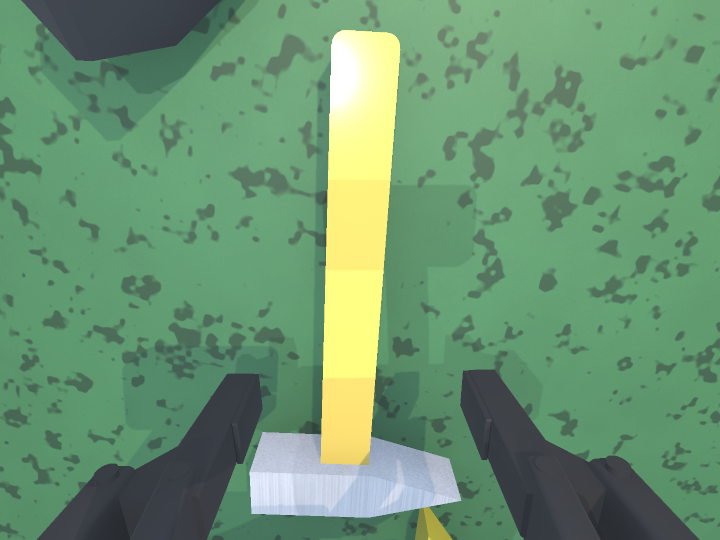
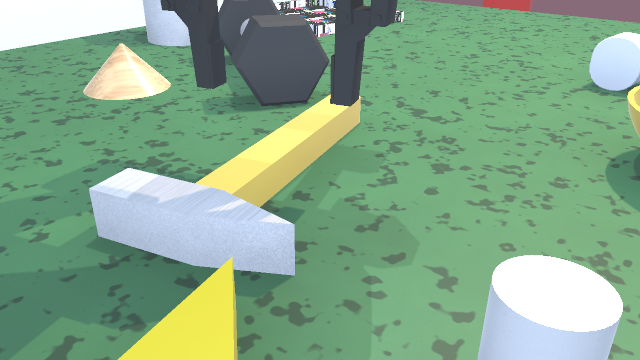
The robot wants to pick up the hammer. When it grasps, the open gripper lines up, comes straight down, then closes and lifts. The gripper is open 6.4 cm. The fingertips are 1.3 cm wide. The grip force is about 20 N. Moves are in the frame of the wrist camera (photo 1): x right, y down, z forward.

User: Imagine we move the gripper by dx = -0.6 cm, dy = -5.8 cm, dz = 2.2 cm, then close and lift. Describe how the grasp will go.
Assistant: It swings in the fingers, since they grip too far from its center of mass.

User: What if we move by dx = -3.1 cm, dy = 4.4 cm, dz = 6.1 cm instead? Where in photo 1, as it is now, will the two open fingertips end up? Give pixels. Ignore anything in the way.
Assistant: [229, 442] and [362, 440]

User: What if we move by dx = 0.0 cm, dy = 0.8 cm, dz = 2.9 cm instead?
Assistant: [279, 389] and [442, 386]

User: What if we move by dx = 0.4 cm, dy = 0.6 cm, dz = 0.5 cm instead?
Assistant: [277, 403] and [470, 400]

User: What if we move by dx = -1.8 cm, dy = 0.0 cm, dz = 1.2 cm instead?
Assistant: [219, 380] and [401, 377]
